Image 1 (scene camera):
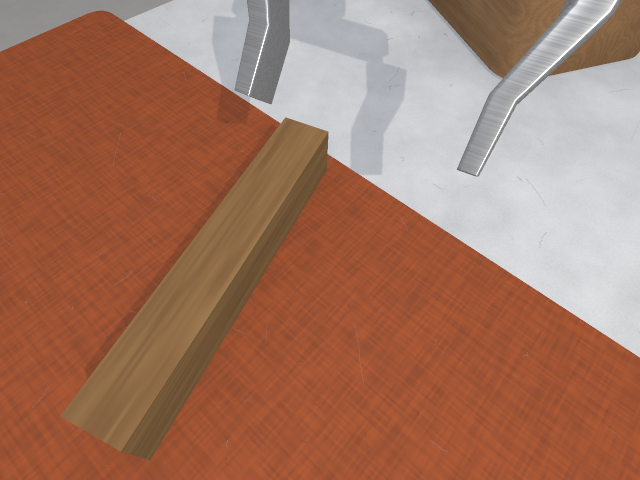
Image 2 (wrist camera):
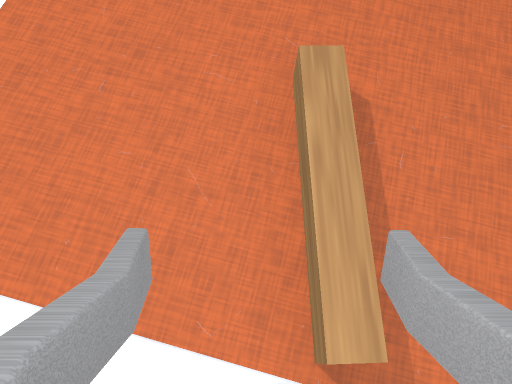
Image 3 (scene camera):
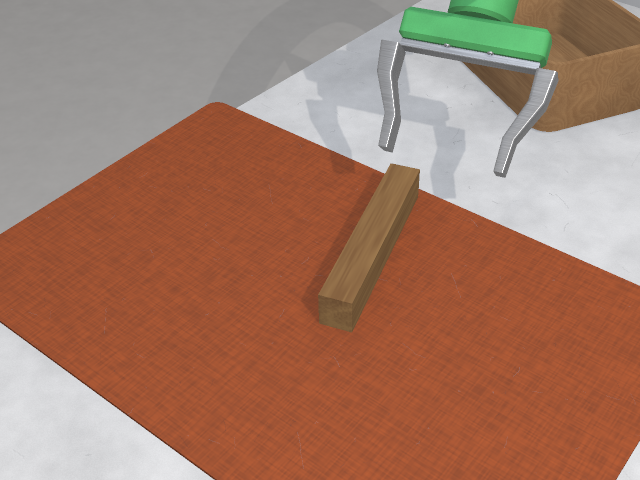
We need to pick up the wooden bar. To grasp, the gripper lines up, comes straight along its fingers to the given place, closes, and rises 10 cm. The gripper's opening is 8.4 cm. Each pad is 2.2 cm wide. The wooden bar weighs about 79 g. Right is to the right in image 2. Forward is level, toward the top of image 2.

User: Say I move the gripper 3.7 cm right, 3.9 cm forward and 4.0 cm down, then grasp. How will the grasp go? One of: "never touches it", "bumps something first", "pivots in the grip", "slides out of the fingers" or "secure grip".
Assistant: secure grip
